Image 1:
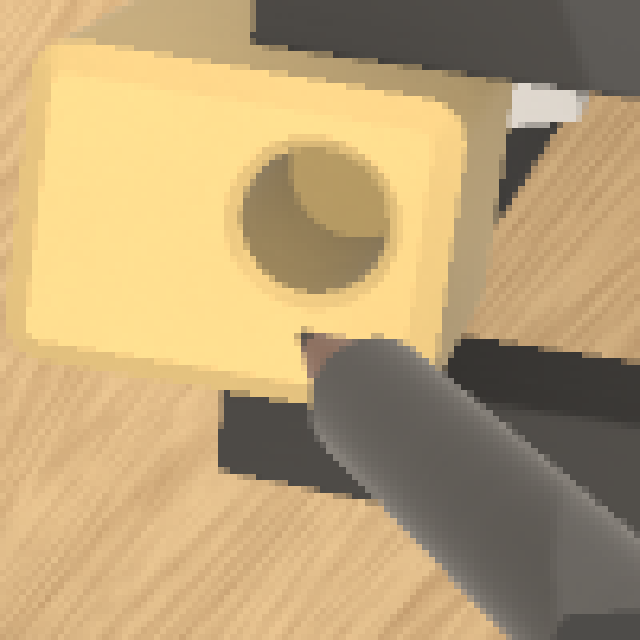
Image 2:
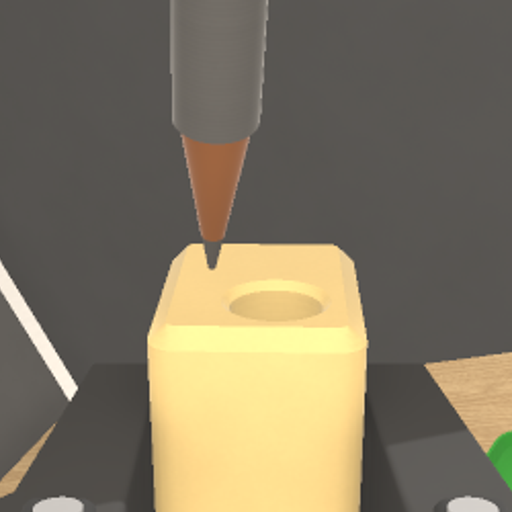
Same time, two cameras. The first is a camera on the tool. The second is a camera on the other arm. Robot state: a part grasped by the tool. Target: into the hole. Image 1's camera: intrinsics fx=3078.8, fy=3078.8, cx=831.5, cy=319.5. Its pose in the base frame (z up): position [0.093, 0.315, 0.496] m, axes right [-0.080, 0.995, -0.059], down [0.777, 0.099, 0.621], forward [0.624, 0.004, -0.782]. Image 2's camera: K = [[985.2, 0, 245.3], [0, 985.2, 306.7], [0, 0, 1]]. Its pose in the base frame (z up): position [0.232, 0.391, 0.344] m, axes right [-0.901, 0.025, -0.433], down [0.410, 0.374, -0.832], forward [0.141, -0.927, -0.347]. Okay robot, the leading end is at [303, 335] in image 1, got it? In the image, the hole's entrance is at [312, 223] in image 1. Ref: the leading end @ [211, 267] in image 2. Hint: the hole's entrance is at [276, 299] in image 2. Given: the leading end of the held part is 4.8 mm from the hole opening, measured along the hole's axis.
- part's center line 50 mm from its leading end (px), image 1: [478, 499]
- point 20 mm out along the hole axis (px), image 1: [265, 276]
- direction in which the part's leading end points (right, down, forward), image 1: [-0.38, -0.21, 0.90]
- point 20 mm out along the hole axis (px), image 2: [277, 146]
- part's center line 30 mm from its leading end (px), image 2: [217, 57]
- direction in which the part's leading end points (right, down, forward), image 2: [-0.04, 0.70, 0.71]
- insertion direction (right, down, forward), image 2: [0.01, 0.92, 0.38]
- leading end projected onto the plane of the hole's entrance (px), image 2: [212, 302]
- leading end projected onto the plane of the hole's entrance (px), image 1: [314, 322]
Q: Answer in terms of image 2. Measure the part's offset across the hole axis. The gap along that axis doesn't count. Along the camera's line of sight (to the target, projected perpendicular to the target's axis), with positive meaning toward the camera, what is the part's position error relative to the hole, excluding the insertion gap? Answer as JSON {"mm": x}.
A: {"mm": 1}
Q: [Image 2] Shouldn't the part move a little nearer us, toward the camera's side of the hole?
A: No
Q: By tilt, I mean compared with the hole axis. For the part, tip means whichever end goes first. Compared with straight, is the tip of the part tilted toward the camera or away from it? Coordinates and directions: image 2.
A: The tip is tilted 23° away from the camera.
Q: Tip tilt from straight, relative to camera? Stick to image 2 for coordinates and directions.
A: 23° away from the camera.
